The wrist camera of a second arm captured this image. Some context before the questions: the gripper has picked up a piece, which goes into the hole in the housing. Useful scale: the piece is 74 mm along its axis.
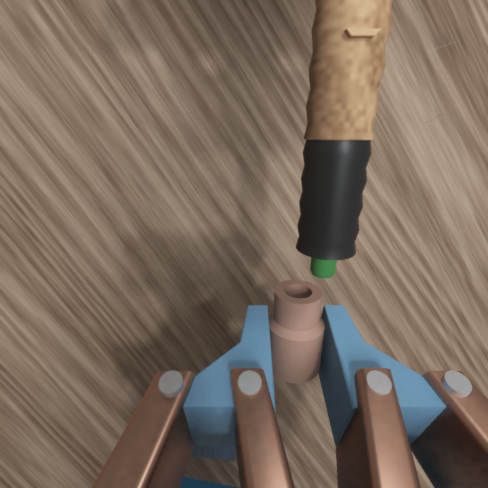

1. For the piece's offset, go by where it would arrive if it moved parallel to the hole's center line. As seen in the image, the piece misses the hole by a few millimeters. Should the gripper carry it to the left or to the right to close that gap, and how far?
To the left, 5.4 mm

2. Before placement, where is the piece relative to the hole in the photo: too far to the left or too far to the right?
It's too far to the right.

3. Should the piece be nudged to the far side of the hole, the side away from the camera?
No

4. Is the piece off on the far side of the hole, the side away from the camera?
Yes
